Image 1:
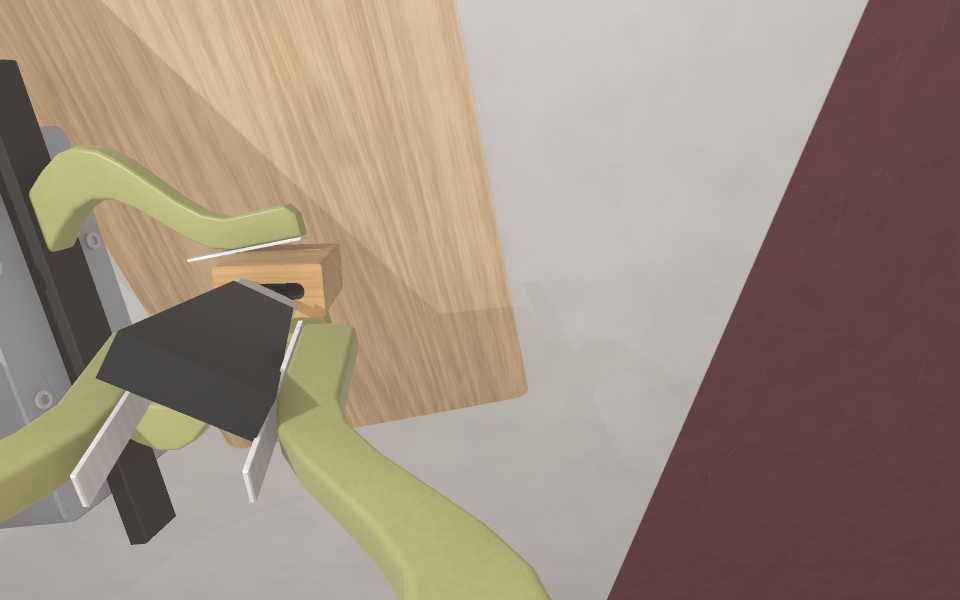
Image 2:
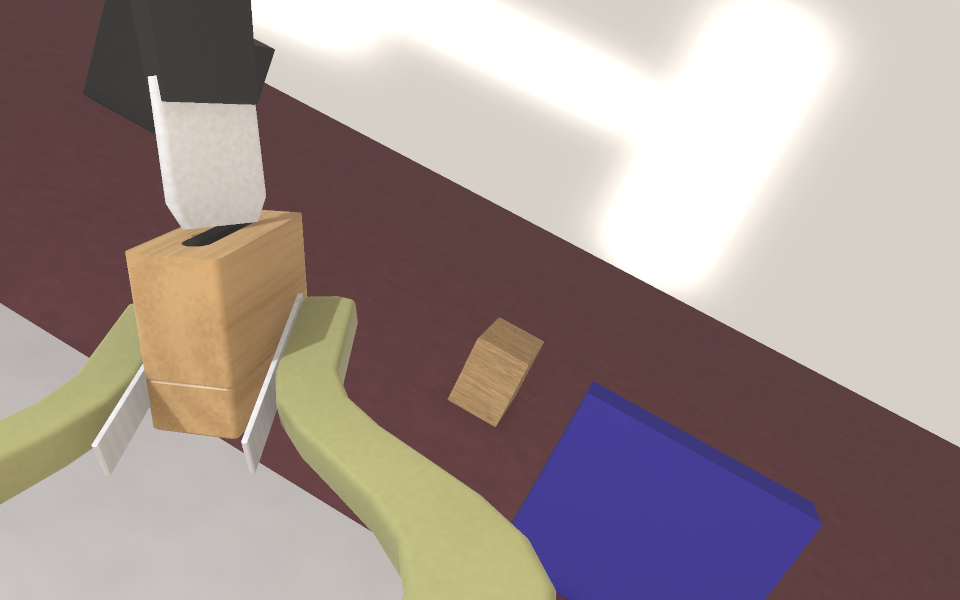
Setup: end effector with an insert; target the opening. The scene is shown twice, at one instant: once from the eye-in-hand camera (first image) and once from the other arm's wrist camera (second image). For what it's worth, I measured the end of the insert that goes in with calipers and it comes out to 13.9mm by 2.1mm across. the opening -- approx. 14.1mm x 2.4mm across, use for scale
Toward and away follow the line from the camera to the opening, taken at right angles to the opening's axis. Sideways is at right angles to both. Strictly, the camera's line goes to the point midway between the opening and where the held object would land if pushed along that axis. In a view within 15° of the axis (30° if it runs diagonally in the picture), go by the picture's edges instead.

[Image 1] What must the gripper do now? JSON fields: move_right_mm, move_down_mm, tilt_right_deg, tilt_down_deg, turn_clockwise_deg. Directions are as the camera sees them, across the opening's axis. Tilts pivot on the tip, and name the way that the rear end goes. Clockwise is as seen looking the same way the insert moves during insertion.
{"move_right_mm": 0.0, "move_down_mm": 0.0, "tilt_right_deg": -9, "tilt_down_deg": 7, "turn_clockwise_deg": -29}

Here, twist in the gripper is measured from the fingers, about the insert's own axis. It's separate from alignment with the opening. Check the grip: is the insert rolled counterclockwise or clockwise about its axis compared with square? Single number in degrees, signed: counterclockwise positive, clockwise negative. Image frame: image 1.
-29

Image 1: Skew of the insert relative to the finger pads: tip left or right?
left
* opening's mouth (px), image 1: (269, 292)
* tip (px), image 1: (268, 292)
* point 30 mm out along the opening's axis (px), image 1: (224, 335)
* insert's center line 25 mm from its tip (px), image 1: (252, 311)
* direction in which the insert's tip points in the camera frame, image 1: [-0.18, -0.15, 0.97]
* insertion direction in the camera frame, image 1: [-0.02, -0.27, 0.96]
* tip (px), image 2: (221, 225)
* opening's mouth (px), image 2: (222, 230)
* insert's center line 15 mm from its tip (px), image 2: (206, 107)
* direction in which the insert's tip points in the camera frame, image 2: [0.06, 0.98, 0.18]
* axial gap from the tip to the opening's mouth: 1 mm
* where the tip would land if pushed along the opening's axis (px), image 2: (222, 230)
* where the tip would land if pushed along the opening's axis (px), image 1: (269, 291)

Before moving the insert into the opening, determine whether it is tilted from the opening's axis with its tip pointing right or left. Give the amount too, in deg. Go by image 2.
1° right
